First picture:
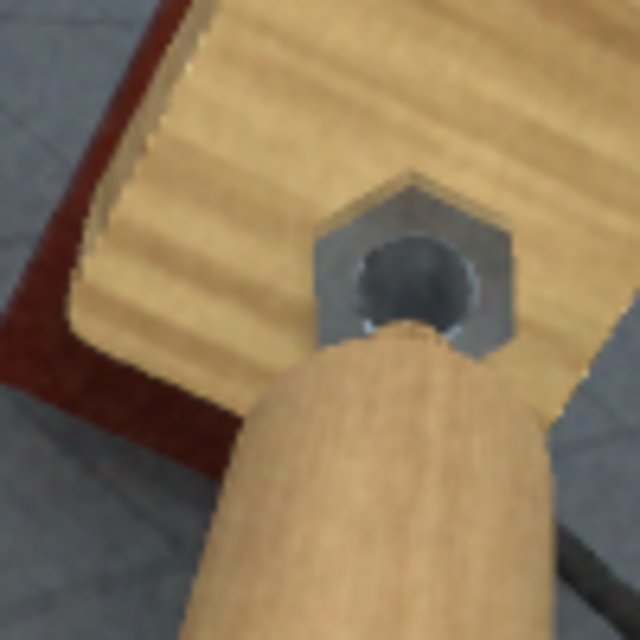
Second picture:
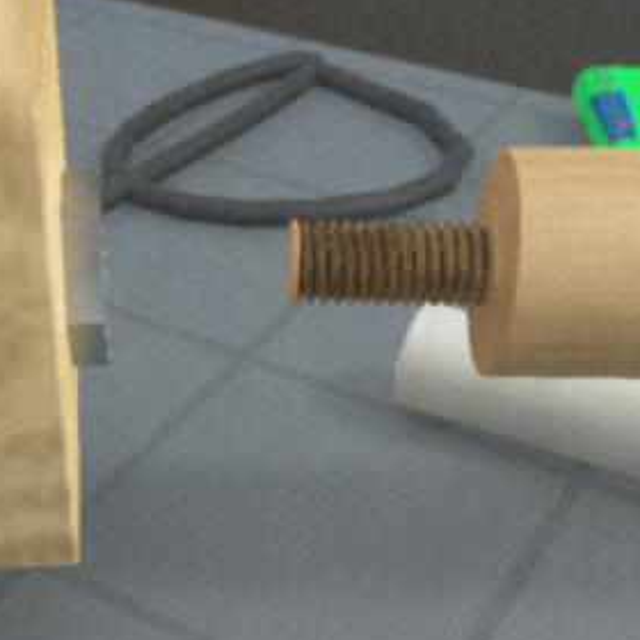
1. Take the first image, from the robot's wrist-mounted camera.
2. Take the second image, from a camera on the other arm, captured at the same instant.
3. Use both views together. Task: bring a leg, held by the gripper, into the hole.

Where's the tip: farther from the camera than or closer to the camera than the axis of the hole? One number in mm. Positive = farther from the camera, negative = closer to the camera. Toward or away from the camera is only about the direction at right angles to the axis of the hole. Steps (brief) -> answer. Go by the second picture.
The second picture: tip at (289, 263), hole at (103, 269)
The first picture: tip at (407, 370), hole at (414, 291)
Let g be the gap along the axis, d the offset away from the second picture's camera, and s the offset downward in the second picture
s ≈ 0.3 mm
In the second picture it looks 21.8 mm out along the axis: 1.0 g + 0.01 d = 21.8
In the first picture it looks 7.0 mm out along the axis: 0.41 g + 0.82 d + 0.4 s = 7.0
Solving: g = 21.8 mm, d = -2.5 mm
=> -2.5
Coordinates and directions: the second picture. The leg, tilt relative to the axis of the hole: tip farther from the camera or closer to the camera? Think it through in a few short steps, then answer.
If it were straight, the leg would be seen about 98° from end-on
It's seen about 93° from end-on
Its back end leans 98 - 93 = 5° closer to the camera, so its tip points farther from the camera
=> farther
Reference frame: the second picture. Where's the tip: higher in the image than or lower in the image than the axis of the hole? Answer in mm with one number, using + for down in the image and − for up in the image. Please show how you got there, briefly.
Tip at (289, 263), hole at (103, 269)
Gap along the axis ≈ 21.8 mm
Pushed straight in, it lands at (103, 271)
Its miss has a component of 2.4 px down in the image
Scale that way ≈ 8.68 px/mm
Offset = 2.4 / 8.68 = 0.3 mm
=> 0.3
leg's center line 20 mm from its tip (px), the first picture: (393, 467)
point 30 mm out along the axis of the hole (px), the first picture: (427, 431)
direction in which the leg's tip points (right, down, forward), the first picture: [0.09, -0.37, 0.92]
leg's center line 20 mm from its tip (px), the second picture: (461, 264)
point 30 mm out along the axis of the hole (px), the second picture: (354, 257)
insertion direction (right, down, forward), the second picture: [-1.00, 0.05, -0.01]
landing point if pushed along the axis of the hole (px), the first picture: (399, 274)
